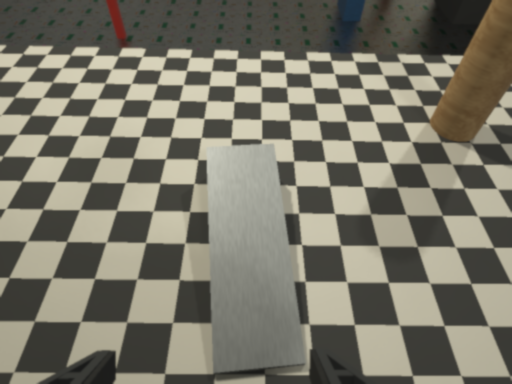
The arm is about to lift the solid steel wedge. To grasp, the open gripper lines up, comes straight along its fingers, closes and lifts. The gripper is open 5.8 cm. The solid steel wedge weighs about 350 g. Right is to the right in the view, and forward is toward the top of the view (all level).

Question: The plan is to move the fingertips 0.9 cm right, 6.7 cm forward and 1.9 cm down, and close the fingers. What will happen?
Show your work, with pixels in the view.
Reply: Open fingertips: (183, 216) and (307, 217)
Their height above the table: 1.2 cm
Way in: clear.
The fingers overlap it by 0.6 cm from their tips.
Width at the pads: 3.5 cm
Once gripped, the pads press on it about 5° from head-on.
Weight: about 350 g
Center of mass: (246, 221)
The pads can hold that.
Answer: It's held firmly, and lifts cleanly.
